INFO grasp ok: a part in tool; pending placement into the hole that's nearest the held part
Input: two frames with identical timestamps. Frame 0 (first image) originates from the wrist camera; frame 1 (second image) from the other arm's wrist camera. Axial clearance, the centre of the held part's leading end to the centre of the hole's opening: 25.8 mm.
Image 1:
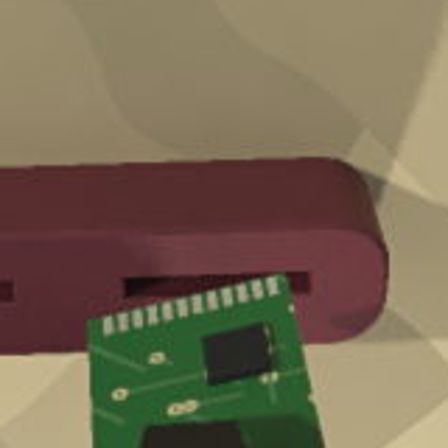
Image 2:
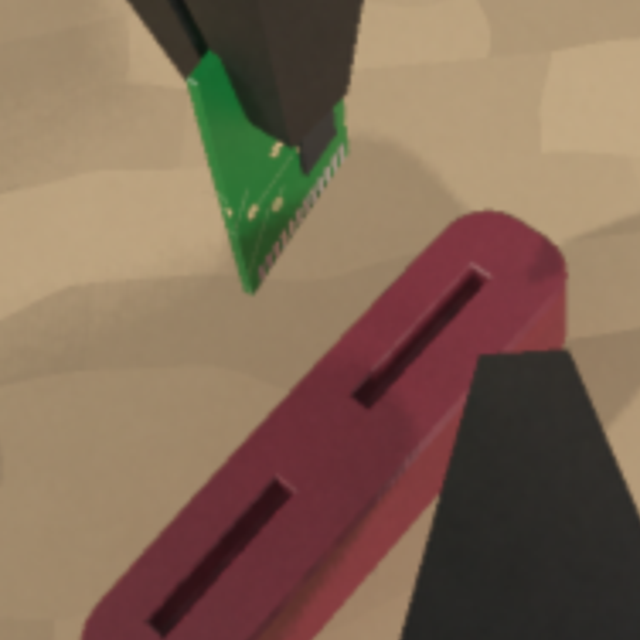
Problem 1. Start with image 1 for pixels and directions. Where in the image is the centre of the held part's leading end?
[186, 300]
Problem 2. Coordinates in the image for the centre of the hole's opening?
[218, 286]
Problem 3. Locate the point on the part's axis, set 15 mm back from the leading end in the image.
[196, 376]
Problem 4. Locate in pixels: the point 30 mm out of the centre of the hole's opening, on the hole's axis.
[231, 407]
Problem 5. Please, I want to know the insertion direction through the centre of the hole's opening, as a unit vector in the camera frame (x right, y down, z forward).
[-0.05, -0.63, 0.77]
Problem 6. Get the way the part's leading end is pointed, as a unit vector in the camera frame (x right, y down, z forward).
[-0.09, -0.68, 0.72]
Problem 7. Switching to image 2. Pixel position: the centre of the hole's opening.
[421, 334]
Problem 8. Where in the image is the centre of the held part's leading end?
[297, 220]
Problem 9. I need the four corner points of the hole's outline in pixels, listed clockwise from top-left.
[471, 265], [489, 277], [369, 408], [350, 394]
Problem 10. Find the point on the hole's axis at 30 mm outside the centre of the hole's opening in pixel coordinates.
[400, 229]
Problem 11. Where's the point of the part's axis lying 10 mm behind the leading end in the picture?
[290, 179]
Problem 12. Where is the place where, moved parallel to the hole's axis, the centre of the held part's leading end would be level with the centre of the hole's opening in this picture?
[327, 309]
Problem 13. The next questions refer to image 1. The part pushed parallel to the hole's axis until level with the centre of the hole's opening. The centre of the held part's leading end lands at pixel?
[179, 202]
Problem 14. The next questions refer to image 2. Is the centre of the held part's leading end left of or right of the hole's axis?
Left
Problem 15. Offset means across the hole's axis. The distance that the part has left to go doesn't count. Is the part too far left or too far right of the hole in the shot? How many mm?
Left, 13.3 mm
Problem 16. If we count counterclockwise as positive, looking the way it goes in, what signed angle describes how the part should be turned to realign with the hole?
-13°
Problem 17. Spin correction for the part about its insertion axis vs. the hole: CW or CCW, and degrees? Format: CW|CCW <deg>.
CW 13
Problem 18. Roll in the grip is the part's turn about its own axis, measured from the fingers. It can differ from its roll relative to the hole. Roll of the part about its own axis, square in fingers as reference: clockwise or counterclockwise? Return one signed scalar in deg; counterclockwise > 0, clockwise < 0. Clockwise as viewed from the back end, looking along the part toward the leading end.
11
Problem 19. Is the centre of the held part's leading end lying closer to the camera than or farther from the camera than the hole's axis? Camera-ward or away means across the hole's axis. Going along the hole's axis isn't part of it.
Farther
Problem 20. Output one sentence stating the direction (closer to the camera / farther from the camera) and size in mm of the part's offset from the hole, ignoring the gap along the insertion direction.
The part is 8.9 mm farther from the camera.
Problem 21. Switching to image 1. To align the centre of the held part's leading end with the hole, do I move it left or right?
Right
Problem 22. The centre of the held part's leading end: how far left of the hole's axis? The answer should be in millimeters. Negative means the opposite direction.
4.7
